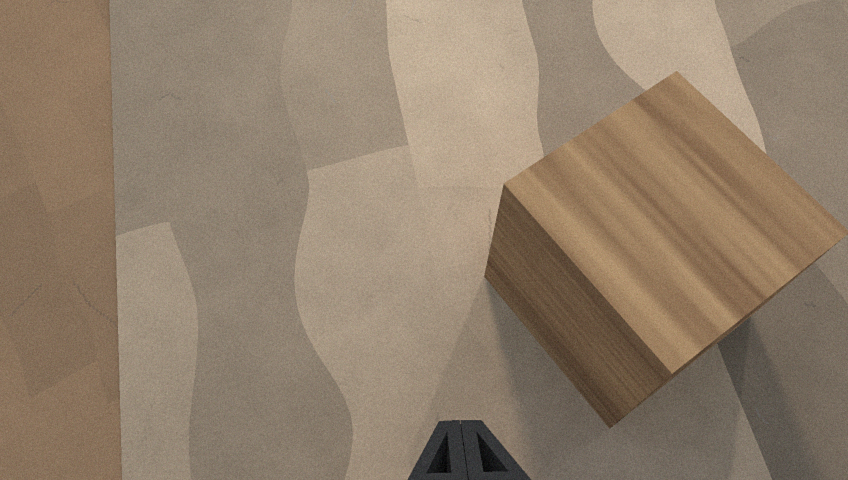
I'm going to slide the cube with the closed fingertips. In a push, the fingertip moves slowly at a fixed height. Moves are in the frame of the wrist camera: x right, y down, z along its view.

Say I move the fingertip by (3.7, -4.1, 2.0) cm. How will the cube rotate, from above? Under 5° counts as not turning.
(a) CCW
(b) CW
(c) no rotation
b
